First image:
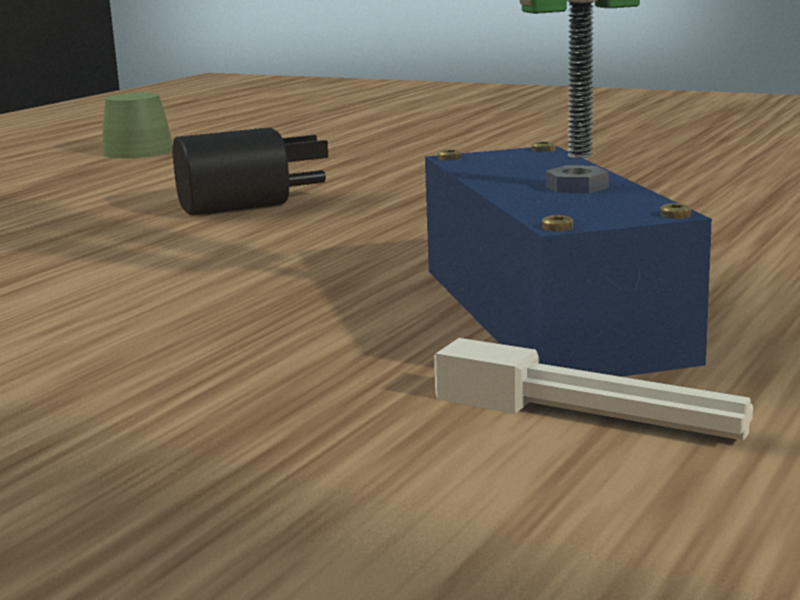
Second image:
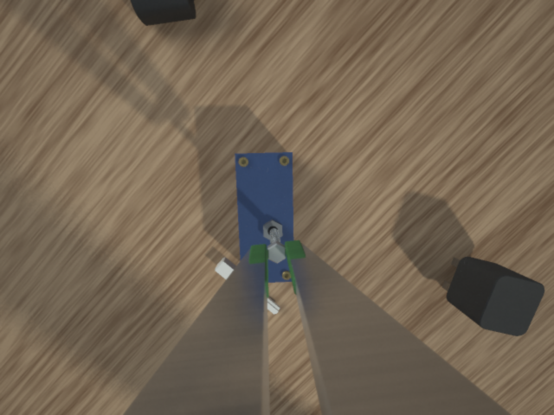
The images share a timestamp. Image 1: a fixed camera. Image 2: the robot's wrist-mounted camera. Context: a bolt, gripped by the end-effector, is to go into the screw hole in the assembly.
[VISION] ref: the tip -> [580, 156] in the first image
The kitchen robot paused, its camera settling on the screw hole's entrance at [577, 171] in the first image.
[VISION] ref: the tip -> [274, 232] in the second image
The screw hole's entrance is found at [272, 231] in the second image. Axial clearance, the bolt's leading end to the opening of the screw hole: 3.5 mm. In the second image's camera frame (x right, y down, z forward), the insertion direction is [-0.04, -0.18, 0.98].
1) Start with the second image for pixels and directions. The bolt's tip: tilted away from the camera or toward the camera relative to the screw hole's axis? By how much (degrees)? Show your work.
If it were straight, the bolt would be seen about 16° from end-on
It's seen about 16° from end-on
Its back end leans 16 - 16 = 0°
Final answer: 0°
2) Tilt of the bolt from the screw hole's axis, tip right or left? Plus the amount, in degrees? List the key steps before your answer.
Tip at [274, 232]
30 mm back along its center line: [275, 247]
If it were straight, that would be at [275, 247]
The difference has a component of 0.0 px left
At about 1.82 px/mm, that's 0.0 / 1.82 = 0.0 mm
Its back end leans asin(0.0 / 30) = 0° that way
Final answer: 0°
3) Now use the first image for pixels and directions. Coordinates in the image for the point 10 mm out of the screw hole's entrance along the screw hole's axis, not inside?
[577, 128]
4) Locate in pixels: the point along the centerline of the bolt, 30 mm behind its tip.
[581, 25]
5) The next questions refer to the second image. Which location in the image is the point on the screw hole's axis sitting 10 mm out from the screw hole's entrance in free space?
[273, 235]
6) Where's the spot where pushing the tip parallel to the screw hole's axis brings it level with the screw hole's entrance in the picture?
[274, 231]
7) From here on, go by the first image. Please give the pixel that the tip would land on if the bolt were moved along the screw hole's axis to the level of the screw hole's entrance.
[580, 170]
